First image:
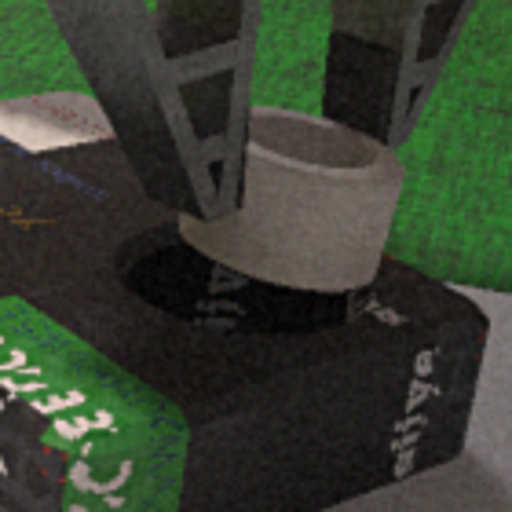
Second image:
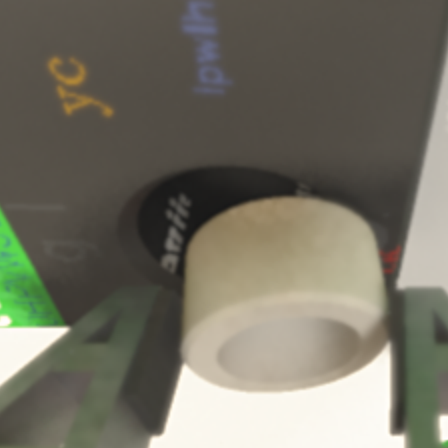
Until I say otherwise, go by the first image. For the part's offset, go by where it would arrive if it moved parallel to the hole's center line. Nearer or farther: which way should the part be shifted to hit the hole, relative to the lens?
Nearer
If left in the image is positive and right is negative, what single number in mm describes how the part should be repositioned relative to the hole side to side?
+3.8 mm
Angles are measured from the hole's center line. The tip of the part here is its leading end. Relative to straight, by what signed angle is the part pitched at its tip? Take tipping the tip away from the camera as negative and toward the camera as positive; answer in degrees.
+3°
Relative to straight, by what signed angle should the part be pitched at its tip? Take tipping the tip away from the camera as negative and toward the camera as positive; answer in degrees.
-3°
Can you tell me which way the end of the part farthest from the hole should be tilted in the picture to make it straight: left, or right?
Left
